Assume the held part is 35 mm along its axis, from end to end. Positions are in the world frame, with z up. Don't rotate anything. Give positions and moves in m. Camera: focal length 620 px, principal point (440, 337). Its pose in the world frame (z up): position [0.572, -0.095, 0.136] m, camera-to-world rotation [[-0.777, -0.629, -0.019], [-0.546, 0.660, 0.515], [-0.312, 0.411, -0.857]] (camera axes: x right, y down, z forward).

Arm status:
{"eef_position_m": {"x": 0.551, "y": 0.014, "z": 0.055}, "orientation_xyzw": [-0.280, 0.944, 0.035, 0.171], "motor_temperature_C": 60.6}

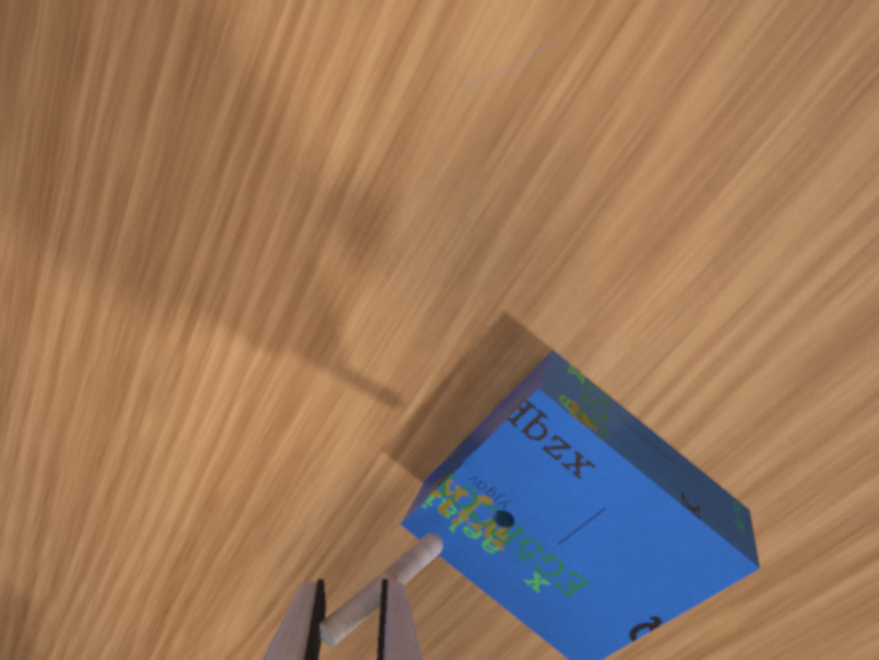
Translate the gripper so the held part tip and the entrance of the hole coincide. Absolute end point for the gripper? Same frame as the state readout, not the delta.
{"x": 0.540, "y": 0.008, "z": 0.042}
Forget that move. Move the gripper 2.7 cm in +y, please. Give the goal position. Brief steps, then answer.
Now at {"x": 0.551, "y": 0.014, "z": 0.055}
Move by {"x": 0.000, "y": 0.027, "z": 0.000}
x: 0.551 + 0.000 = 0.551
y: 0.014 + 0.027 = 0.041
z: 0.055 + 0.000 = 0.055
Answer: {"x": 0.551, "y": 0.041, "z": 0.055}
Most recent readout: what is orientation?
[-0.280, 0.944, 0.035, 0.171]
